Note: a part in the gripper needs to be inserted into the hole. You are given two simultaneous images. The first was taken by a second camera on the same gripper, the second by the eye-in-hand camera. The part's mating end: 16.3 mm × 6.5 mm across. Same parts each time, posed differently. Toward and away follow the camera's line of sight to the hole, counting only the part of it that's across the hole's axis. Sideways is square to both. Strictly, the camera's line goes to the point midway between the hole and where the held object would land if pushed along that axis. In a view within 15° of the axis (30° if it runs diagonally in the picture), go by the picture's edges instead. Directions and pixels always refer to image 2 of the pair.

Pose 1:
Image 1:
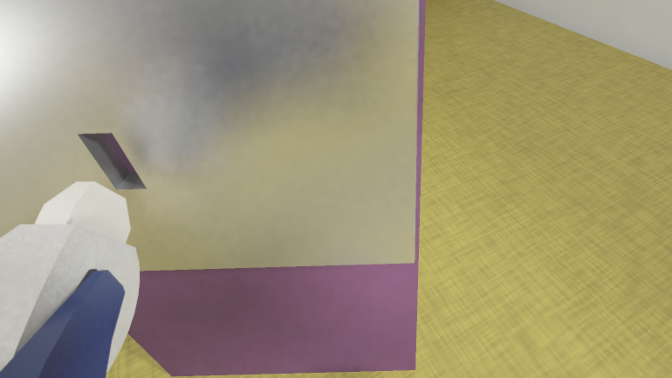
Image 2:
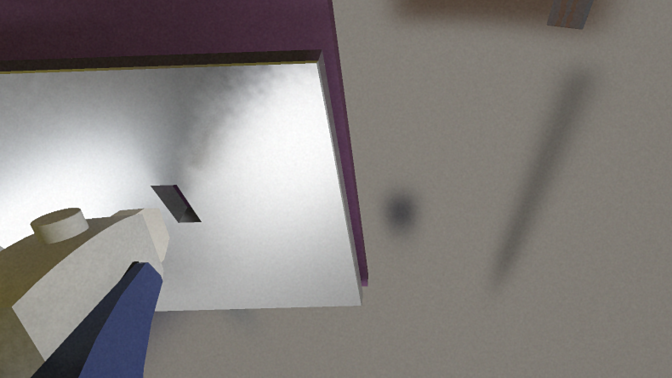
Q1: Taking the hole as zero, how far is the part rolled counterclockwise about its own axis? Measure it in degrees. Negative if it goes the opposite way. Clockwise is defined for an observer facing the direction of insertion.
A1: 2

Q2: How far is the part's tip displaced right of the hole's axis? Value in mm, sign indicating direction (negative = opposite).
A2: -1.8

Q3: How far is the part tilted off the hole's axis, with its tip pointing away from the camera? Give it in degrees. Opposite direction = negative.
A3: 18

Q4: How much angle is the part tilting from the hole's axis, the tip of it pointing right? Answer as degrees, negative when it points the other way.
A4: 13

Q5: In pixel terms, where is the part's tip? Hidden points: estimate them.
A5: (157, 223)

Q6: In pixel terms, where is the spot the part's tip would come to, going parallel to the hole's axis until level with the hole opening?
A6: (171, 202)

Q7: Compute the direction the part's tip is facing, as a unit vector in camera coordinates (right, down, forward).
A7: [-0.04, -0.34, 0.94]

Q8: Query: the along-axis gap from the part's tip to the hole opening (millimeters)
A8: 8.1 mm

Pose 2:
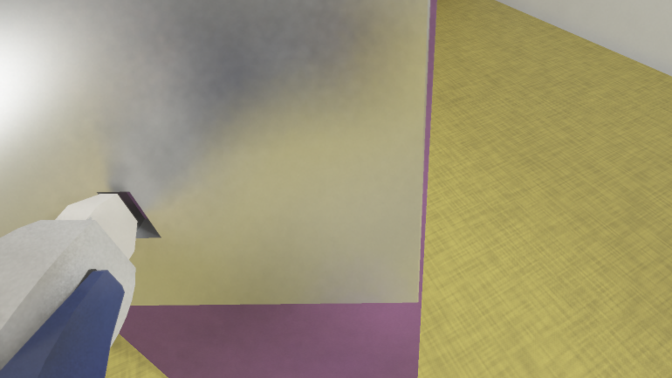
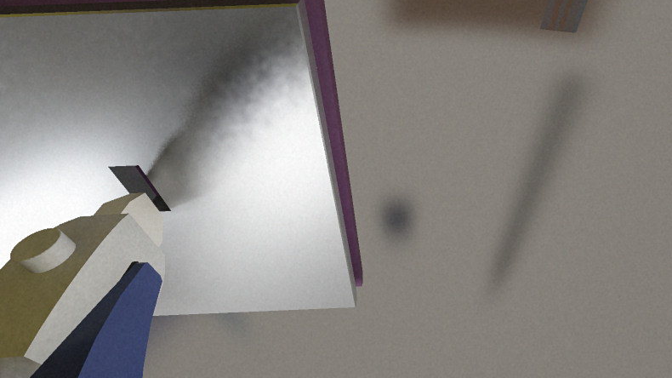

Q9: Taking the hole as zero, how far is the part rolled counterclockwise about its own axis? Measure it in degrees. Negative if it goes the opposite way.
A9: 0

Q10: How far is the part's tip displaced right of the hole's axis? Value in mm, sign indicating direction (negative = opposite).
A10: 3.3

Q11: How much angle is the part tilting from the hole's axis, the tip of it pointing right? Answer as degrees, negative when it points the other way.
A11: -1

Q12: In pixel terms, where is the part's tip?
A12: (147, 205)

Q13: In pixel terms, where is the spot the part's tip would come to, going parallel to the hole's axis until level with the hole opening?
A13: (149, 201)

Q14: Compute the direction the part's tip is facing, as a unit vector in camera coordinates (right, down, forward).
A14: [-0.05, -0.65, 0.76]

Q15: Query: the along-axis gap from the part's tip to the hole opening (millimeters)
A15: 1.3 mm

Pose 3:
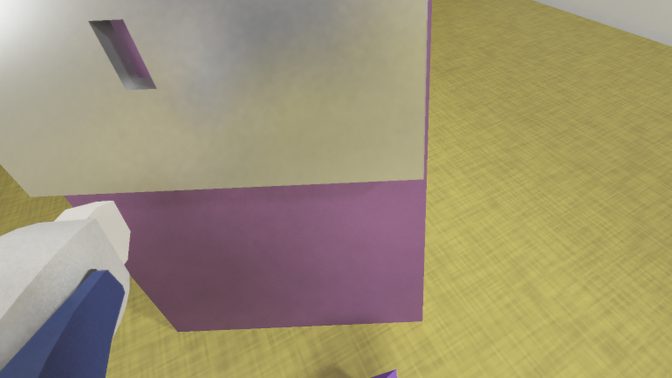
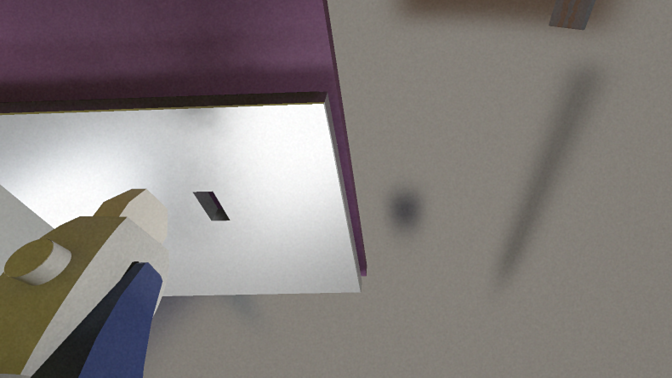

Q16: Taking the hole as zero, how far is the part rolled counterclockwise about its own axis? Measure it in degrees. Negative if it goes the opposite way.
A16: 0

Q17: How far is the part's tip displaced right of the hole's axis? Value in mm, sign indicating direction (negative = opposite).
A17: -16.4

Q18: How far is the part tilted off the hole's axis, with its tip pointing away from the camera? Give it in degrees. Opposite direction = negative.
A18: -7

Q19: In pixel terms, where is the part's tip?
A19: (150, 199)

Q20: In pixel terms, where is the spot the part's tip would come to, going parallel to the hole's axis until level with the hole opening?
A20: (190, 145)

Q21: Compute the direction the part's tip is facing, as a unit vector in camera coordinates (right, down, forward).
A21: [0.05, -0.75, 0.66]

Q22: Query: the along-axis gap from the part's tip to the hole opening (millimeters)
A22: 23.1 mm
